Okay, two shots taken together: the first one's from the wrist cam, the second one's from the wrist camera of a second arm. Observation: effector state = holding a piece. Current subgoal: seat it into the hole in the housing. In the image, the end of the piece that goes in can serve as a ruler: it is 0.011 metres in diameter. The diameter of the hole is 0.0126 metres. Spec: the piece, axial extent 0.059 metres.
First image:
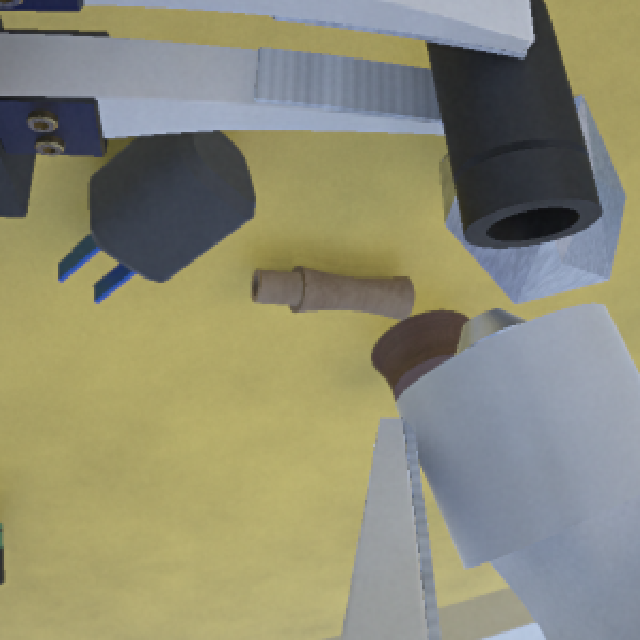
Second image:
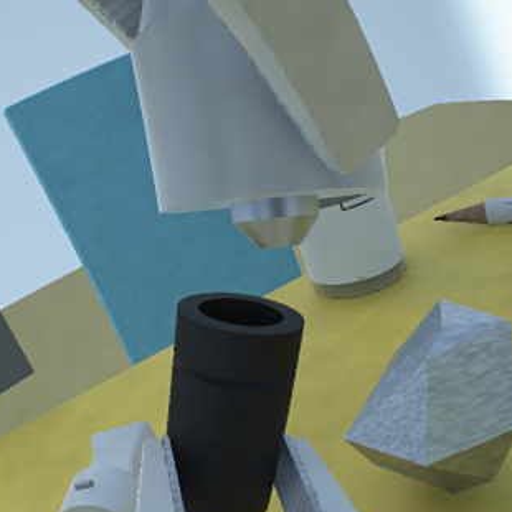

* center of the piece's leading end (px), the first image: (482, 318)
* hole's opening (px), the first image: (533, 225)
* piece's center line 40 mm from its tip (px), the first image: (616, 616)
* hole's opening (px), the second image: (241, 311)
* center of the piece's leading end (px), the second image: (280, 246)
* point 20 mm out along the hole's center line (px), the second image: (253, 172)
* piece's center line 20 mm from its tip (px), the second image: (254, 89)
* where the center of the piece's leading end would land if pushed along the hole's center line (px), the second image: (269, 334)
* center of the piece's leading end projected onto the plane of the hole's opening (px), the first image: (466, 230)

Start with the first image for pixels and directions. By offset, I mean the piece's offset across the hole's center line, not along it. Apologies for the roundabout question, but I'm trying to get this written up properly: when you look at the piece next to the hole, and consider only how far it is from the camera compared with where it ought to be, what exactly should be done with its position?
Move it farther from the camera

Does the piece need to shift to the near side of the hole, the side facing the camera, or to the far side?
far

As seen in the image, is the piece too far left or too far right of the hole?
Too far left

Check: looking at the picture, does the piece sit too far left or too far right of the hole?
Too far left

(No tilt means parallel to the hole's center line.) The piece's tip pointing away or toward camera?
away
